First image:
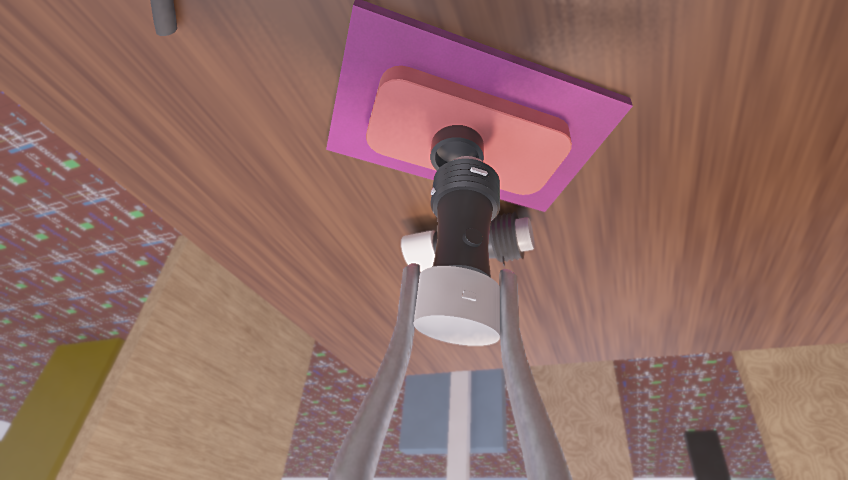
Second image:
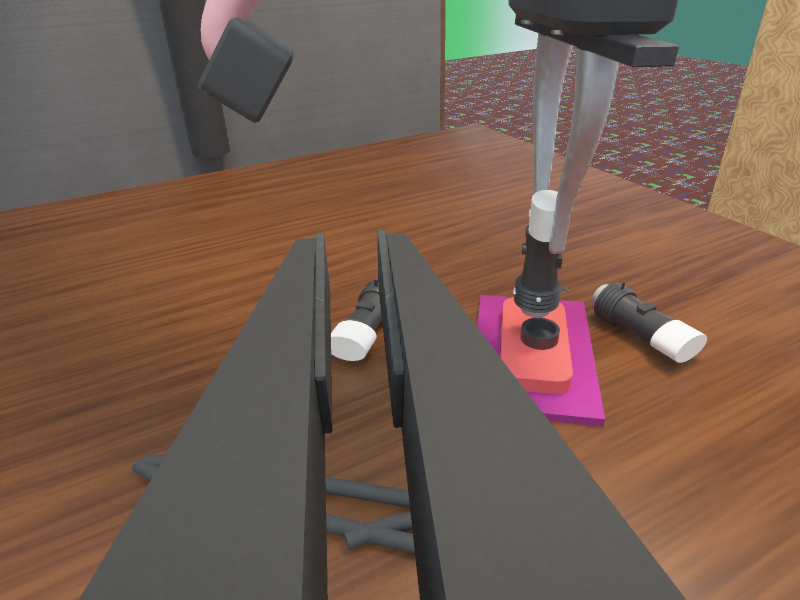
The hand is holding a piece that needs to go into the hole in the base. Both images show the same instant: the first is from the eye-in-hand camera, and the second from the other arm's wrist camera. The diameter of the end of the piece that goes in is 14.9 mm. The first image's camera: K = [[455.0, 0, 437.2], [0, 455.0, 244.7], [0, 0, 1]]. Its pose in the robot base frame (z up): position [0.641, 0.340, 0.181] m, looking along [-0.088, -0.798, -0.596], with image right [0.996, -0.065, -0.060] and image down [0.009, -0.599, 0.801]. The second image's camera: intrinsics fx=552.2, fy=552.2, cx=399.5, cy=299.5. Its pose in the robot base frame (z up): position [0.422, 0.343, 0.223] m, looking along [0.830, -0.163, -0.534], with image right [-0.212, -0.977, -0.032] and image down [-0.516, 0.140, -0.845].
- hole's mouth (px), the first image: (456, 158)
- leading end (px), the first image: (467, 171)
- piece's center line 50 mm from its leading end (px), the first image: (459, 299)
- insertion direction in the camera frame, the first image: [0.06, -0.80, 0.60]
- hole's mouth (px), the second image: (540, 327)
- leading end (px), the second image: (535, 309)
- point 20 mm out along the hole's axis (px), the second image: (544, 294)
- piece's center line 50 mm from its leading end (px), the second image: (546, 219)
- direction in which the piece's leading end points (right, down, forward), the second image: [0.03, 0.83, 0.55]
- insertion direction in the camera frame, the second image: [0.03, 0.85, 0.53]
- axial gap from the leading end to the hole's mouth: 9.0 mm
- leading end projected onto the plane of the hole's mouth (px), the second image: (533, 324)
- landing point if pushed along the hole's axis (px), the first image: (467, 154)
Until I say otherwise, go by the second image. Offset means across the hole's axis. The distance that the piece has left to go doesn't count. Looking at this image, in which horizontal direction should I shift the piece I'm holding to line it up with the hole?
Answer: To the right.
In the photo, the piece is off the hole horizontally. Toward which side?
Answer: The left side
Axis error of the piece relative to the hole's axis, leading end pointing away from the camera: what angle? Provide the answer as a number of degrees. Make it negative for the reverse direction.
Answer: 1.3
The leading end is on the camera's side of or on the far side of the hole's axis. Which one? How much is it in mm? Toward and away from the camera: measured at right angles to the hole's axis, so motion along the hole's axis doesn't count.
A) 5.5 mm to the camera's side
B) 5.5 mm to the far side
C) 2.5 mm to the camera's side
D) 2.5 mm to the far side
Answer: D
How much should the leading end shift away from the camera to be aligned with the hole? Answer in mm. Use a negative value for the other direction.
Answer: -2.5
